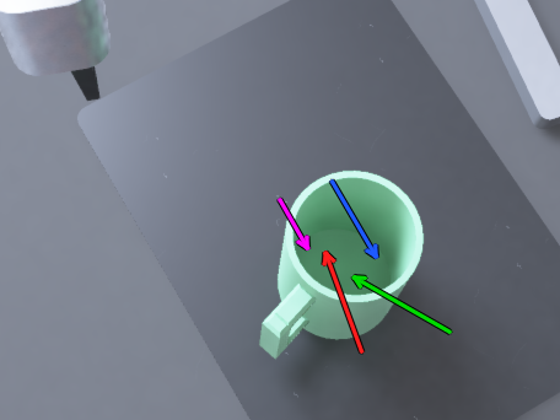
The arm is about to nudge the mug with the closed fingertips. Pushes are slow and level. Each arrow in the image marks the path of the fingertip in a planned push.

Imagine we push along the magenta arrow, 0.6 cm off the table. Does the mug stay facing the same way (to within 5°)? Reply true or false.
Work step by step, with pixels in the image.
The push goes from (279, 199) to (307, 247).
In the image, it goes mostly down.
The center of mass is at (336, 271). Projected to the push's height, it's at (330, 286).
The push's line passes through the center of mass.
Pushing down, through the center of mass, slides it with almost no turn.
Answer: true
